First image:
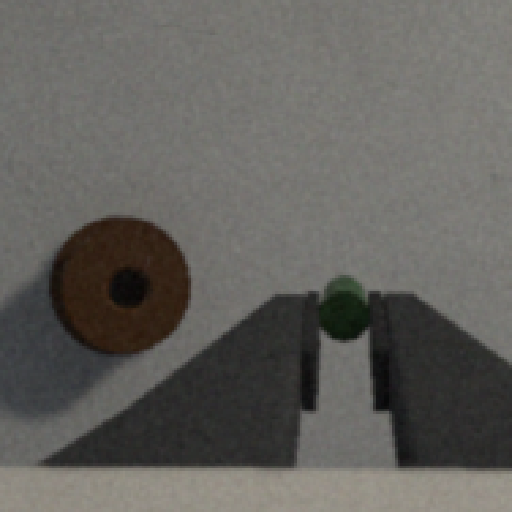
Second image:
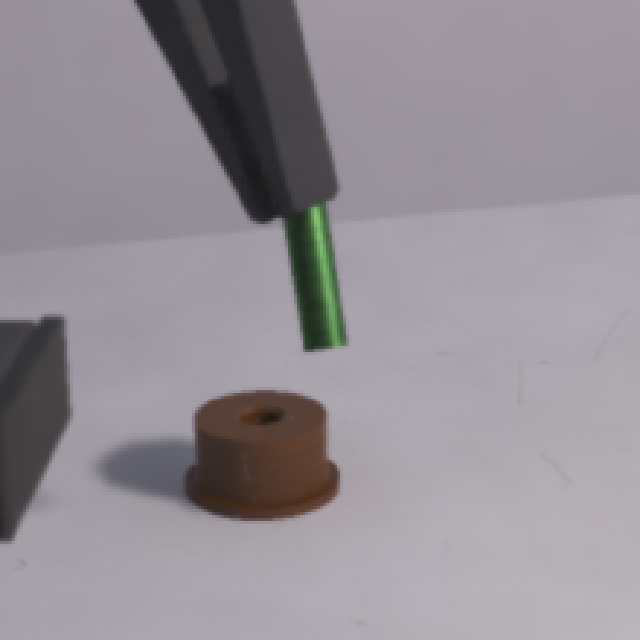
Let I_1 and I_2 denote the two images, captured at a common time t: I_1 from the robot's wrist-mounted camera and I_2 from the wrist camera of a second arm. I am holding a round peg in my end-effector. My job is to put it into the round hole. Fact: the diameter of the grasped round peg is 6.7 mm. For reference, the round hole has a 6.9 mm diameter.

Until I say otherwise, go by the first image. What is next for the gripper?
Tilt the round peg's tail end 19.8° right, pivoting on its tip. Shift the round peg 31.8 mm left. Then slide it straight in.
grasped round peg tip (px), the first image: [343, 296]
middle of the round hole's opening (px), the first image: [128, 289]
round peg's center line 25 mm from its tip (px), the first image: [344, 313]
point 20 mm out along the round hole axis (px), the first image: [143, 298]
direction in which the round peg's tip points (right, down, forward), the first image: [0.08, -0.04, 1.00]
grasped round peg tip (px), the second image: [326, 348]
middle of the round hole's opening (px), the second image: [260, 414]
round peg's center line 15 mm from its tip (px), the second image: [310, 247]
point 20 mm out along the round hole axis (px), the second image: [256, 300]
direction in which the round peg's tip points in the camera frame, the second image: [0.15, 0.99, -0.04]
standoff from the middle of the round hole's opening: 22.5 mm
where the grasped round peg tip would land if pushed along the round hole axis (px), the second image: [329, 489]
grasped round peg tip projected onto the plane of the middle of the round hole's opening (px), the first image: [302, 287]

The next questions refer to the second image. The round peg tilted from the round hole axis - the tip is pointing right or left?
right
